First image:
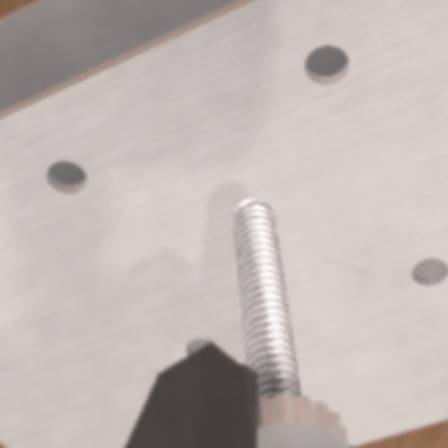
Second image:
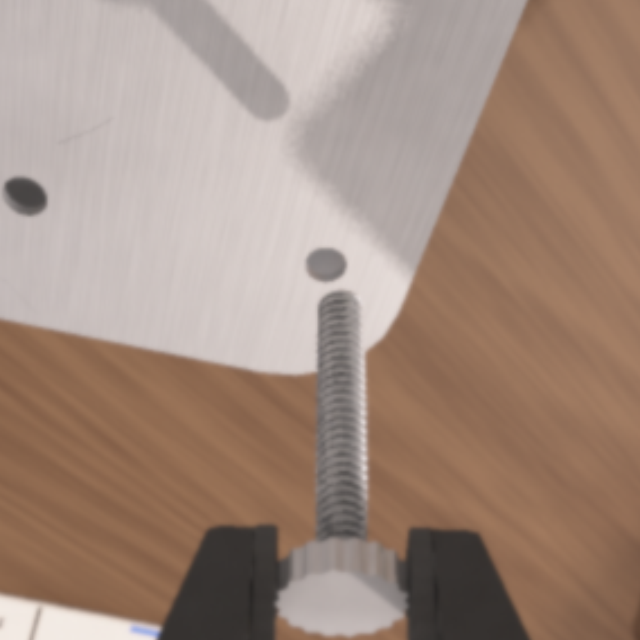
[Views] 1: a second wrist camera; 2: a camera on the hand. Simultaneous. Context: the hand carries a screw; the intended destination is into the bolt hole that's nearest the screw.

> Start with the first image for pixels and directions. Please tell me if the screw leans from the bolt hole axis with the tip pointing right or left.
left
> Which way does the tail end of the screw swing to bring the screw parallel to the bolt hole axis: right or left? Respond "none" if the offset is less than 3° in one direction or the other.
left
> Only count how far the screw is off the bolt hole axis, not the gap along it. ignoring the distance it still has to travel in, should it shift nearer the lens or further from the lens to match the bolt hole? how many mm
nearer the lens, 6.0 mm
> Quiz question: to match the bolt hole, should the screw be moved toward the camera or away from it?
Toward it
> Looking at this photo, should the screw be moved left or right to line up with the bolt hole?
It should be moved right.
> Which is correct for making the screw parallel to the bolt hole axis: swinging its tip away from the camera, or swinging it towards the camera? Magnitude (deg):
towards, 4°
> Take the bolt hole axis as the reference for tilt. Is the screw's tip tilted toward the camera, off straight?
No.
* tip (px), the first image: x=253, y=215
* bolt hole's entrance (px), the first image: x=327, y=65
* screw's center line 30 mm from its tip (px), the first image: x=272, y=377
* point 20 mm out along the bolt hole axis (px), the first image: x=332, y=157
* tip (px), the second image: x=340, y=305
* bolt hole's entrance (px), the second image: x=325, y=265
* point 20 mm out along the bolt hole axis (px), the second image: x=325, y=357
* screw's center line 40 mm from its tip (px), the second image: x=341, y=576
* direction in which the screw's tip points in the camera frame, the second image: [0.01, -0.87, 0.50]
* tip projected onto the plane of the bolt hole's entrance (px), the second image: x=339, y=194
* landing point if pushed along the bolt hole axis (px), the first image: x=254, y=105
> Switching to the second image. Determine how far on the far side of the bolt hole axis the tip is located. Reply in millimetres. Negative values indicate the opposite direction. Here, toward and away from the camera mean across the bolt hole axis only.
-11.9
